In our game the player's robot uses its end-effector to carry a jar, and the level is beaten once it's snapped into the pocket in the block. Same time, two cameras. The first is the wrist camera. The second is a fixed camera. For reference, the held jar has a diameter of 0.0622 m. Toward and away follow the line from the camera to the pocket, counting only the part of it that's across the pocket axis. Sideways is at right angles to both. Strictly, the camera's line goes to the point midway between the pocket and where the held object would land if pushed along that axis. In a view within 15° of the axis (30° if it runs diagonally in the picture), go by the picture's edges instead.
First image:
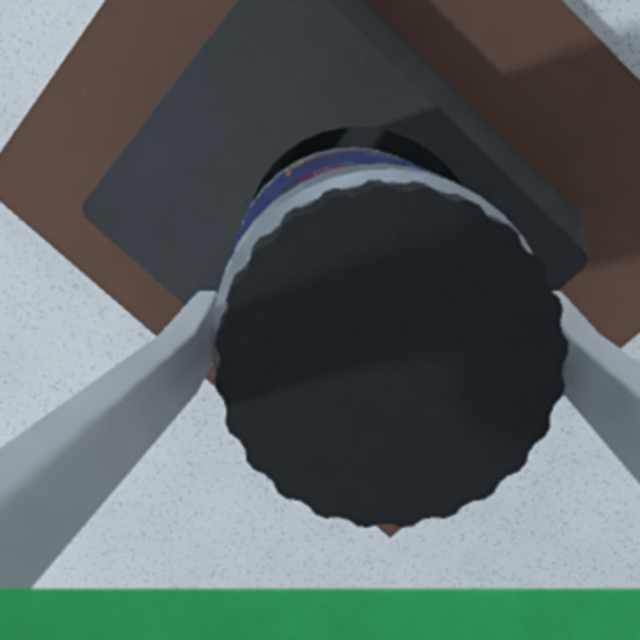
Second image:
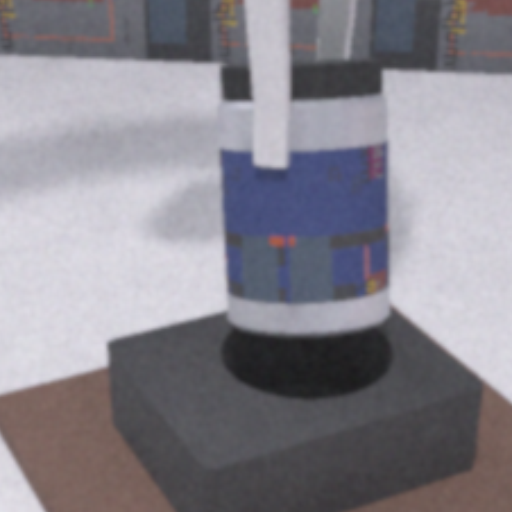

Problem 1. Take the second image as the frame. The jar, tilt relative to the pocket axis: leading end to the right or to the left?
Right
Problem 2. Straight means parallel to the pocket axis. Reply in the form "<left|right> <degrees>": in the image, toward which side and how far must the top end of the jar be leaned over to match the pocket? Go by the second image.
right 3
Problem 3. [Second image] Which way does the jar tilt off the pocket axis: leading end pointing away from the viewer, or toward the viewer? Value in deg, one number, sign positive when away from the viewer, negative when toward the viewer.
-17
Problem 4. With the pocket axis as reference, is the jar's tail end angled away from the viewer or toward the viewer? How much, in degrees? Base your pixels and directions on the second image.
17° away
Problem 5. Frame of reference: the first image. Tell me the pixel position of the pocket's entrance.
(361,246)
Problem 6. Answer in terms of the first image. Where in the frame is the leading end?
(351,264)
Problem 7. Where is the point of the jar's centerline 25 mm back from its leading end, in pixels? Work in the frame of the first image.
(359,282)
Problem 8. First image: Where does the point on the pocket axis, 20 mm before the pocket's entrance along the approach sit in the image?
(348,268)
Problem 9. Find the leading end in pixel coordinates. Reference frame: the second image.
(308,318)
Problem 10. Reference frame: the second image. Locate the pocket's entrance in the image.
(306,351)
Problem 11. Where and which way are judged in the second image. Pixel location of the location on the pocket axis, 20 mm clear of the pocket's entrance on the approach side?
(307,306)
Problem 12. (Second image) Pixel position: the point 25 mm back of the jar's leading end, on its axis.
(306,254)
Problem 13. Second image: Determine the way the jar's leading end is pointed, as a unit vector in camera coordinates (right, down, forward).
[0.04, 0.96, 0.28]
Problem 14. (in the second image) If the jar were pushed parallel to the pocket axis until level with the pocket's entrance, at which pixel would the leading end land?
(307,351)
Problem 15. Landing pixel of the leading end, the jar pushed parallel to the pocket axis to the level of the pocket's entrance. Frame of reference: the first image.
(361,247)
